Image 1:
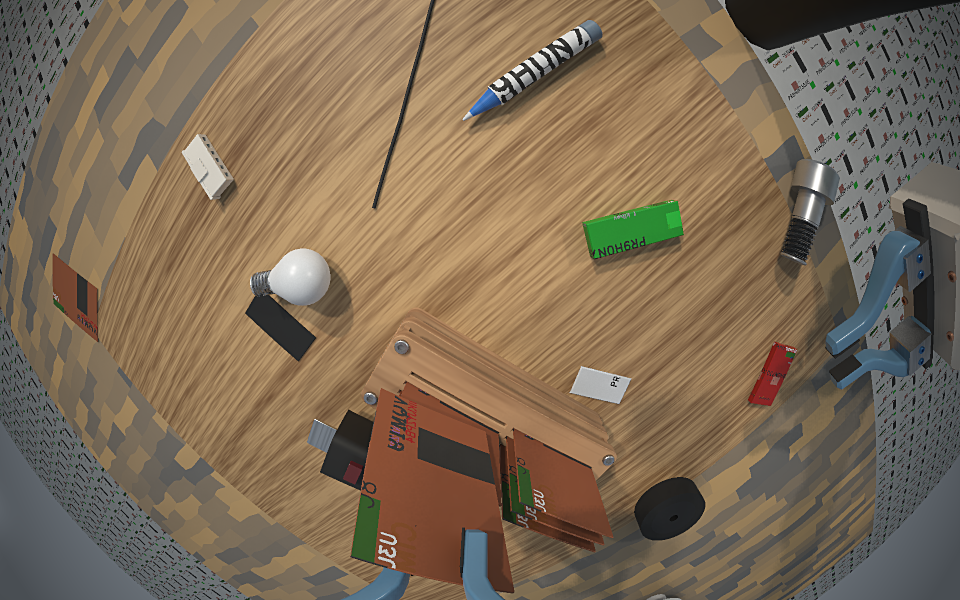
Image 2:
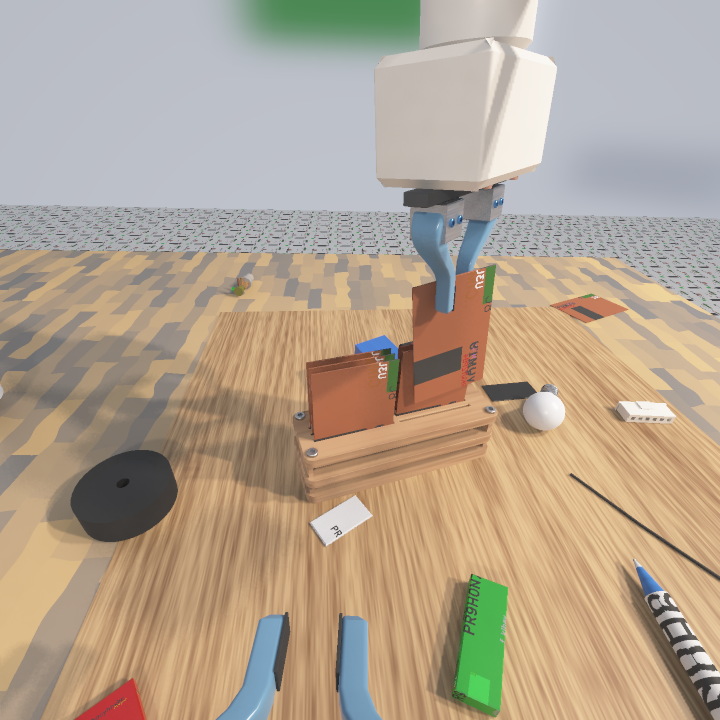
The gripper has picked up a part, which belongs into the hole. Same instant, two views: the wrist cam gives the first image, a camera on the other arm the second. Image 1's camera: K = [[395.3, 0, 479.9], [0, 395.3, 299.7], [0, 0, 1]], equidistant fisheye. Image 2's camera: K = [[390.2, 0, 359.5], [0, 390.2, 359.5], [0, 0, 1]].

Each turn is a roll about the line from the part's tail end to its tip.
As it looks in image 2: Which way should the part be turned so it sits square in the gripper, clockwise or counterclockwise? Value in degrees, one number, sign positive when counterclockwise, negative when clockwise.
31
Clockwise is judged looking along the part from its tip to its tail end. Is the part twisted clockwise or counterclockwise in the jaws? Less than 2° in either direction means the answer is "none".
Counterclockwise
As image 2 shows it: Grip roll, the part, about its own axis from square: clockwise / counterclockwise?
Clockwise
